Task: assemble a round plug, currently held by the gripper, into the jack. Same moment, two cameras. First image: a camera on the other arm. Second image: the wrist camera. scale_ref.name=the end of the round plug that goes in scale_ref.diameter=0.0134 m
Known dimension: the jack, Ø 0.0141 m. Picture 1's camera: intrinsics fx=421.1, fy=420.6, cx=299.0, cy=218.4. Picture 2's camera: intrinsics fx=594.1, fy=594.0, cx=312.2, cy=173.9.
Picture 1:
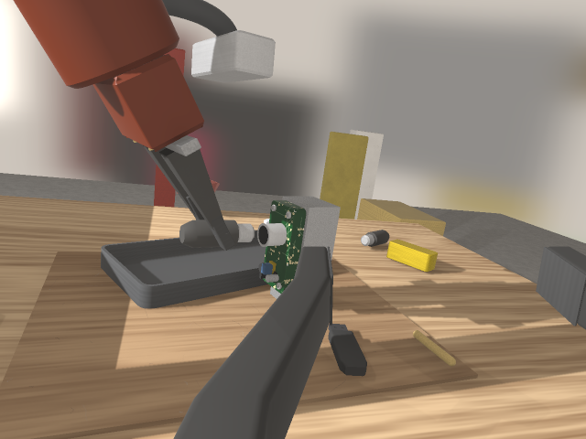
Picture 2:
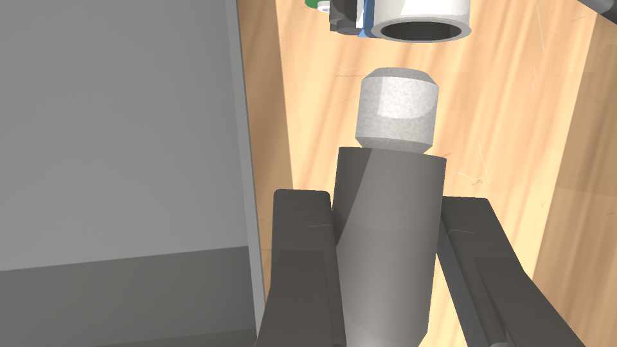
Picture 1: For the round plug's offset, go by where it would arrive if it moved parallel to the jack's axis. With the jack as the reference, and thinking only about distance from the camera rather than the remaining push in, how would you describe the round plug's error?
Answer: Further from the camera than the target

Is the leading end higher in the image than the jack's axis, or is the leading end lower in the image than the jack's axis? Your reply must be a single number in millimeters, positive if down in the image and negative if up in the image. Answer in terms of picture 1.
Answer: -2

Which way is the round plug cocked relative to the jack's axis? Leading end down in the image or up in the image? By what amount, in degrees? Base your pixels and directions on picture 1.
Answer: down, 1°

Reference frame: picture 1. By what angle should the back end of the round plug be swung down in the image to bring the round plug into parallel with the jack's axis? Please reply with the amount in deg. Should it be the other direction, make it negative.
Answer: 1

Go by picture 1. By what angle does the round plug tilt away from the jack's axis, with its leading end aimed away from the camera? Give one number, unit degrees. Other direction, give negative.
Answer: -4

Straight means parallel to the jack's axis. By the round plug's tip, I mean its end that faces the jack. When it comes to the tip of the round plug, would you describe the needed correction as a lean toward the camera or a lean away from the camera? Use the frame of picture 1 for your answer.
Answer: Away
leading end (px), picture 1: [251, 232]
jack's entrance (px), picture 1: [263, 235]
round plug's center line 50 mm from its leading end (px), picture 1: [182, 234]
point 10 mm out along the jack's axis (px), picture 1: [251, 235]
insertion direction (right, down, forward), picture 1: [0.82, -0.02, 0.58]
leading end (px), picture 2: [401, 73]
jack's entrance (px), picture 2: [420, 31]
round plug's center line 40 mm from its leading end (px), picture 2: [375, 303]
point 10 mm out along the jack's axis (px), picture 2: [417, 88]
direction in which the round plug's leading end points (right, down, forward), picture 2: [0.11, -0.99, 0.01]
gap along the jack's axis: 8 mm
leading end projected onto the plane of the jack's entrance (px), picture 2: [403, 28]
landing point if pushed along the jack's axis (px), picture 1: [261, 232]

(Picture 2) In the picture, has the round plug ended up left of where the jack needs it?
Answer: Yes

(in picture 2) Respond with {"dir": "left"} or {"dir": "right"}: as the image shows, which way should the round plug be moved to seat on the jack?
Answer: {"dir": "right"}
